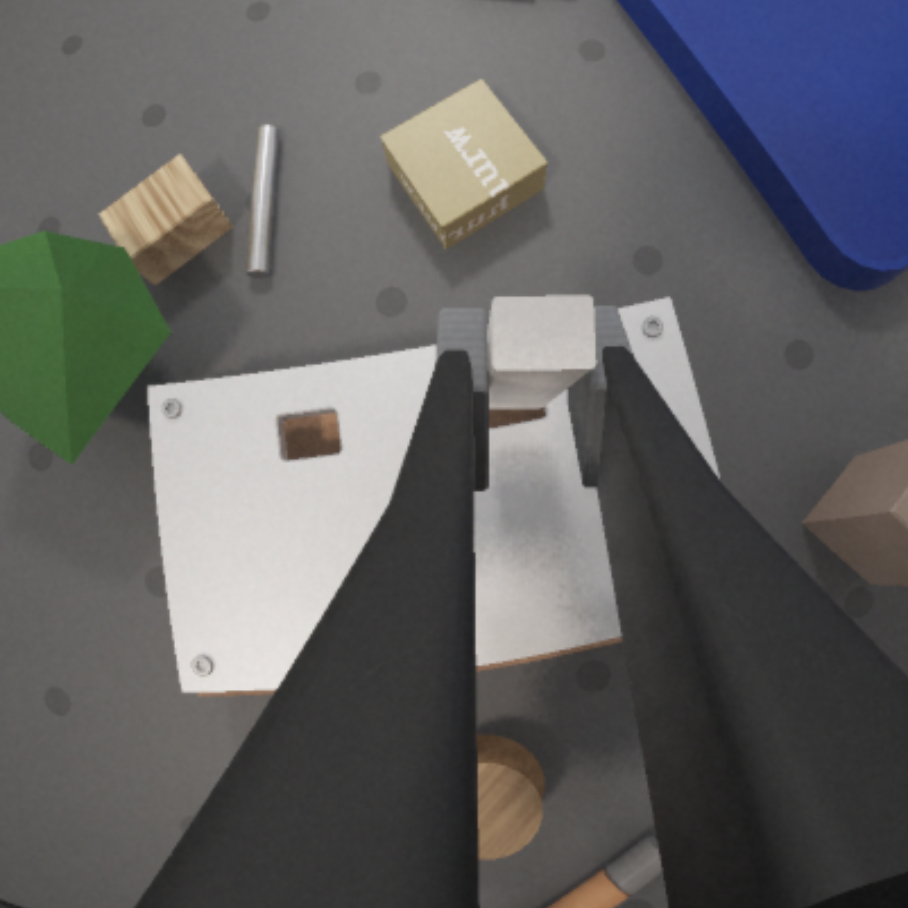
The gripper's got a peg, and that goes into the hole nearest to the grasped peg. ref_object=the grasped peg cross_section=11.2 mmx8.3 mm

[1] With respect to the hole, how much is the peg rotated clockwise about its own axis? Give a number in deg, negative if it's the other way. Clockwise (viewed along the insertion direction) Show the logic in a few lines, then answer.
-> Across its lower end, its midline runs from (480, 385) to (544, 385)
Matched to the hole, that would run from (481, 391) to (543, 379)
So it's rolled about 10° clockwise
=> 10
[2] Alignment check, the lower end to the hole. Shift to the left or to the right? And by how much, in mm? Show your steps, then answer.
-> Lower end at (512, 385), hole at (512, 400)
Gap along the axis ≈ 16.6 mm
Pushed straight in, it lands at (511, 401)
Its miss has a component of 1.0 px to the left
Scale that way ≈ 5.12 px/mm
Offset = 1.0 / 5.12 = 0.2 mm
=> 0.2 mm right
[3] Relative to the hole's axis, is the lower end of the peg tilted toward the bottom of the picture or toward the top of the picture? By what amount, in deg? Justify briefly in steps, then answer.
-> Lower end at (512, 385)
50 mm back along its center line: (539, 340)
If it were straight, that would be at (517, 306)
The difference has a component of 34.4 px toward the bottom of the picture
At about 8.22 px/mm, that's 34.4 / 8.22 = 4.2 mm
Its top leans asin(4.2 / 50) = 5° that way, so its lower end points toward the top of the picture
=> 5° up
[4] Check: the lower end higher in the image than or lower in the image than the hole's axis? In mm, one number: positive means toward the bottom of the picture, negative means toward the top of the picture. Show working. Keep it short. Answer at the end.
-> Lower end at (512, 385), hole at (512, 400)
Gap along the axis ≈ 16.6 mm
Pushed straight in, it lands at (511, 401)
Its miss has a component of 0.6 px toward the bottom of the picture
Scale that way ≈ 4.94 px/mm
Offset = 0.6 / 4.94 = 0.1 mm
=> 0.1
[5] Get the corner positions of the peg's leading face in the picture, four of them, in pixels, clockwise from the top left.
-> (480, 362), (543, 362), (545, 408), (481, 408)
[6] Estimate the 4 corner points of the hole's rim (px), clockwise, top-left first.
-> (477, 383), (538, 371), (548, 416), (486, 429)
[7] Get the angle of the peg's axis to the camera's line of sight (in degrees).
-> 7
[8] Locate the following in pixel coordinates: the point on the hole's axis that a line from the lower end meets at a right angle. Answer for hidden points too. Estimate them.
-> (513, 384)
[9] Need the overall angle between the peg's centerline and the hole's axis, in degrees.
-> 6
